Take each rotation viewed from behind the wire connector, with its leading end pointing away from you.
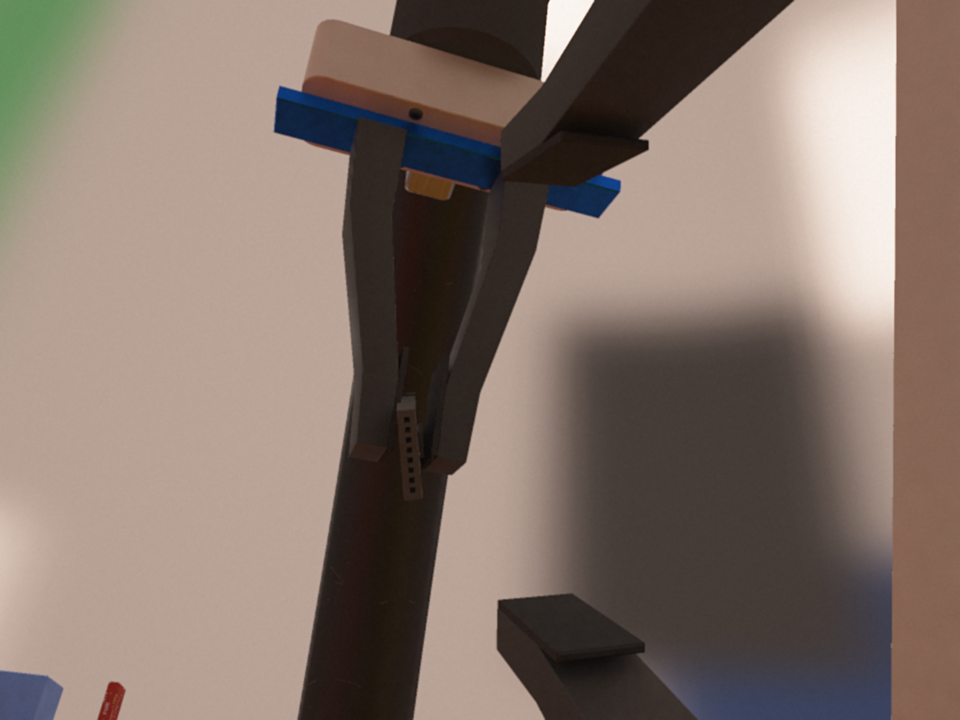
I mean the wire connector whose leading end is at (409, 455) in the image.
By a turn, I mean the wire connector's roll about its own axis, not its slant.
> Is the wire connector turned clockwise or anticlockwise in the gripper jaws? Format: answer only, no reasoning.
Clockwise

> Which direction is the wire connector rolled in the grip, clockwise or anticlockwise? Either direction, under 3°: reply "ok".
Clockwise

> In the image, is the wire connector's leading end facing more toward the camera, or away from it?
Toward
